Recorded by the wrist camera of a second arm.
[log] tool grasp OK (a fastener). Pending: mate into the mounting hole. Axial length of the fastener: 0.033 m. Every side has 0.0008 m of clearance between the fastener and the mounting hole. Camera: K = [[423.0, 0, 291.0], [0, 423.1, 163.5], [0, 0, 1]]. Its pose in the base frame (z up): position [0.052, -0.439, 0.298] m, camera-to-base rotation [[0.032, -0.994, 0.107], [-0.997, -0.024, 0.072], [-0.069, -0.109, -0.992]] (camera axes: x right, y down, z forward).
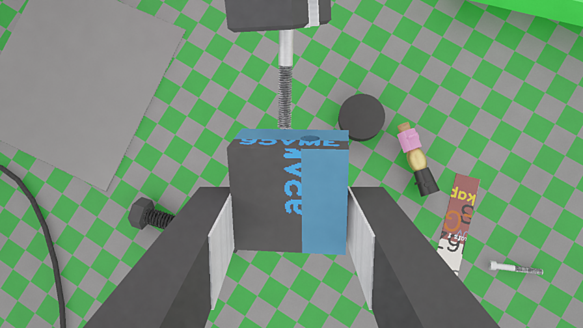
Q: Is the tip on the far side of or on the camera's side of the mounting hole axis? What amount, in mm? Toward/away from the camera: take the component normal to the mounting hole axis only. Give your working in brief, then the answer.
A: Tip at (284, 127), mounting hole at (310, 138)
Gap along the axis ≈ 2.9 mm
Pushed straight in, it lands at (284, 136)
Its miss has a component of 1.9 px away from the camera
Scale that way ≈ 1.04 px/mm
Offset = 1.9 / 1.04 = 1.8 mm
Answer: far side, 1.8 mm

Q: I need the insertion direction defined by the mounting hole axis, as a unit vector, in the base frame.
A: [-0.89, -0.02, -0.46]

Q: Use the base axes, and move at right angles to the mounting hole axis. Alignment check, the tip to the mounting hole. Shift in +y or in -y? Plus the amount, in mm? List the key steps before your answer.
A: Move right ≈ 7.3 mm, along [0.04, -1.00, -0.05]
Move away from the camera ≈ -1.9 mm, along [0.46, 0.07, -0.89]
y: 7.3 × -1.0 + -1.9 × 0.07 = -7.4 mm
Answer: -y, 7.4 mm

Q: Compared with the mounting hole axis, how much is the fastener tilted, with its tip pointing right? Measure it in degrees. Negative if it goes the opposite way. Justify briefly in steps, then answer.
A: Tip at (284, 127)
20 mm back along its center line: (285, 56)
If it were straight, that would be at (282, 55)
The difference has a component of 3.3 px right
At about 3.69 px/mm, that's 3.3 / 3.69 = 0.9 mm
Its back end leans asin(0.9 / 20) = 3° that way, so its tip points left
Answer: -3

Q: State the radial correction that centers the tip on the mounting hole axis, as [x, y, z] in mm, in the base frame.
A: [-0.5, -7.4, 1.3]

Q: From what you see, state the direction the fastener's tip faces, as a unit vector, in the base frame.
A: [-0.88, 0.03, -0.47]

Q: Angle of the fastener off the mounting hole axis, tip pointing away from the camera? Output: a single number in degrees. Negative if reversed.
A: 1

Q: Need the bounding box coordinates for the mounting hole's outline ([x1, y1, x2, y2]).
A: [300, 135, 319, 141]

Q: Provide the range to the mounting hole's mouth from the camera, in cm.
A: 12.1 cm

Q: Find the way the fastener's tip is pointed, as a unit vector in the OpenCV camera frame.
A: [-0.03, 0.93, 0.38]
